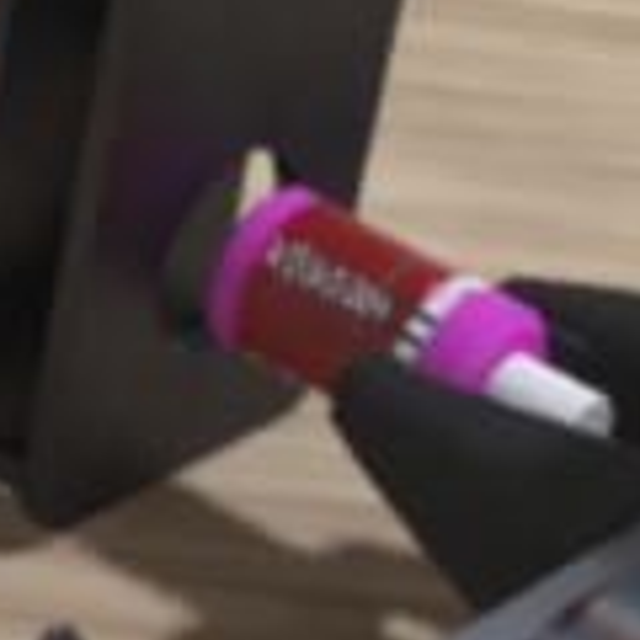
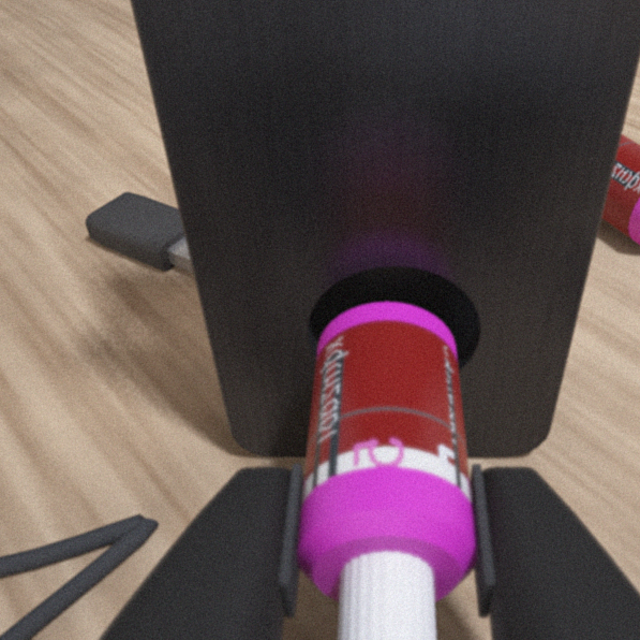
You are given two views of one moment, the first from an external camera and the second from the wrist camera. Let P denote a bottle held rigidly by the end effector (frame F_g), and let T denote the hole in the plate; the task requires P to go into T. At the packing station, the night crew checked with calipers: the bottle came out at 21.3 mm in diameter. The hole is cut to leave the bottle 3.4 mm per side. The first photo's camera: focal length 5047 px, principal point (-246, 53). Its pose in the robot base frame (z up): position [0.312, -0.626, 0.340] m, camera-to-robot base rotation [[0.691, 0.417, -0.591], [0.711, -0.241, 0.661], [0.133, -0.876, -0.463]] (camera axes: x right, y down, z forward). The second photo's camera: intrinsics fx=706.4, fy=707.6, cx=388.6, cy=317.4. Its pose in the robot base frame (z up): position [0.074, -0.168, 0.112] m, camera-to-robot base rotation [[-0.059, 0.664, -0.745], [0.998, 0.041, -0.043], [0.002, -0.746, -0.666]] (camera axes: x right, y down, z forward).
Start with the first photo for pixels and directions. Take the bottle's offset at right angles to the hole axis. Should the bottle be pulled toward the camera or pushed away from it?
pushed
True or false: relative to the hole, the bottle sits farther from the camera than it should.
False
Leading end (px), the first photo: (251, 259)
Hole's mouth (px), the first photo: (228, 253)
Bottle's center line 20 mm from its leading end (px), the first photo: (380, 328)
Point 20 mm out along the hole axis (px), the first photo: (355, 321)
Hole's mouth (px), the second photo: (394, 334)
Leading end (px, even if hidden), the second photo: (386, 345)
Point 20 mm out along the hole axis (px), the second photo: (395, 431)
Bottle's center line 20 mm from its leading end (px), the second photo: (386, 448)
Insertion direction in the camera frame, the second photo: [0.00, -0.67, 0.75]
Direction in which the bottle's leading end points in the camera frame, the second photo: [0.00, -0.67, 0.75]
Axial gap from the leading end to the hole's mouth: 4 mm
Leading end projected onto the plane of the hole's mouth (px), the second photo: (386, 327)
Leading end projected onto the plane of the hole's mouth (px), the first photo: (224, 244)
